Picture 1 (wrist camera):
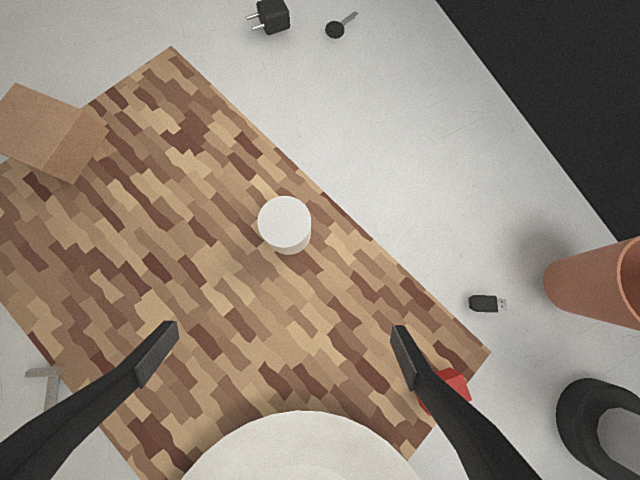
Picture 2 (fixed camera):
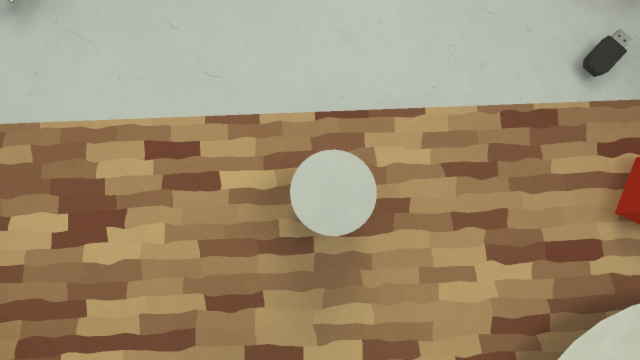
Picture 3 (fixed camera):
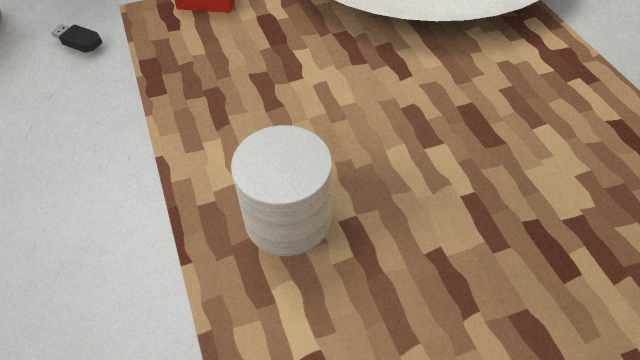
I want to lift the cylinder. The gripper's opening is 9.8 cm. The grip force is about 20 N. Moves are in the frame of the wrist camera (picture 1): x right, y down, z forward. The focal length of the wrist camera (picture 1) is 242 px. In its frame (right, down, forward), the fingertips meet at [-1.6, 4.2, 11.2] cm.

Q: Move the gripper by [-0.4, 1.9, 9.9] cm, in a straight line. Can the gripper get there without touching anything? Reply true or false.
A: true

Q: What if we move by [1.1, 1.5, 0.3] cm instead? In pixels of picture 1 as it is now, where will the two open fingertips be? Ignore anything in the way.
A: [206, 359] and [411, 362]

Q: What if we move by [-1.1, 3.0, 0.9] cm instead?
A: [168, 382] and [364, 384]

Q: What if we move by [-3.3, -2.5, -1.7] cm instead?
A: [68, 280] and [321, 286]

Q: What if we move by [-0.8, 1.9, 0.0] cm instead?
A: [159, 372] and [372, 374]
